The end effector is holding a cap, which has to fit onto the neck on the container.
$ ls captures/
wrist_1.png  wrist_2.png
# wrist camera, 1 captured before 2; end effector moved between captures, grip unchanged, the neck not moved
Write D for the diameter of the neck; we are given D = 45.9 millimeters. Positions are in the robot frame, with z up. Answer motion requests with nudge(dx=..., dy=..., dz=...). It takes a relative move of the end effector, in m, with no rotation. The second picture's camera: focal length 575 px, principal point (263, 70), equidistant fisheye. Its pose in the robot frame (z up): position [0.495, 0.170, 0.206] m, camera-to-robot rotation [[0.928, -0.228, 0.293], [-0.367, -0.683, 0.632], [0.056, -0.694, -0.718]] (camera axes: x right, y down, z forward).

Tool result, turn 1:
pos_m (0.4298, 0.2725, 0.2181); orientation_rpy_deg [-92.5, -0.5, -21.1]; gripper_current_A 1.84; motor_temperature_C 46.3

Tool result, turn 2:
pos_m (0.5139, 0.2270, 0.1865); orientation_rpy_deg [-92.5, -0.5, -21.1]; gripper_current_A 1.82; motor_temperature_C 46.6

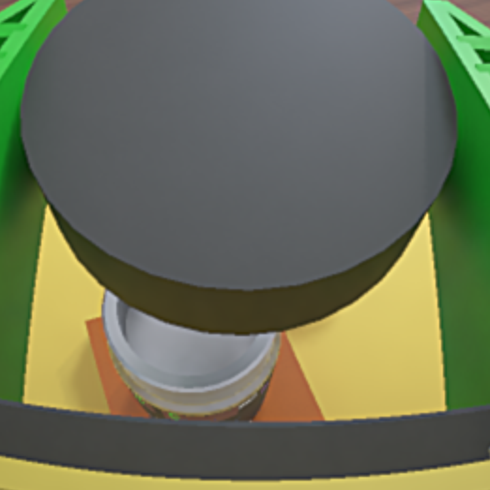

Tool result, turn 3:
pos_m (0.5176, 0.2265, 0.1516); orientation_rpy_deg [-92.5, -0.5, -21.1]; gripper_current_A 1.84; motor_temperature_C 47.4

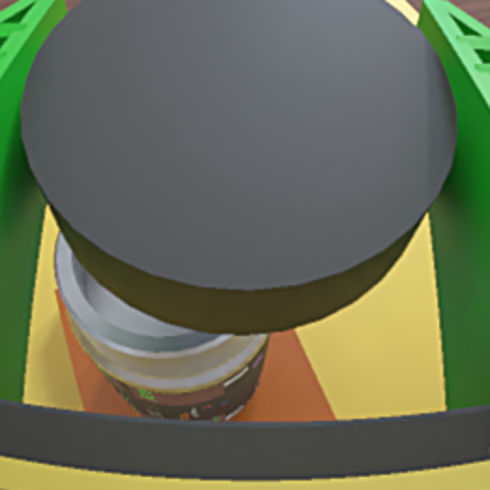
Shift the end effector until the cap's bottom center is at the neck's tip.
nudge(dx=-0.0112, dy=0.0116, dz=-0.0444)
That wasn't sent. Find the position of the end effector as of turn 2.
(0.5139, 0.2270, 0.1865)
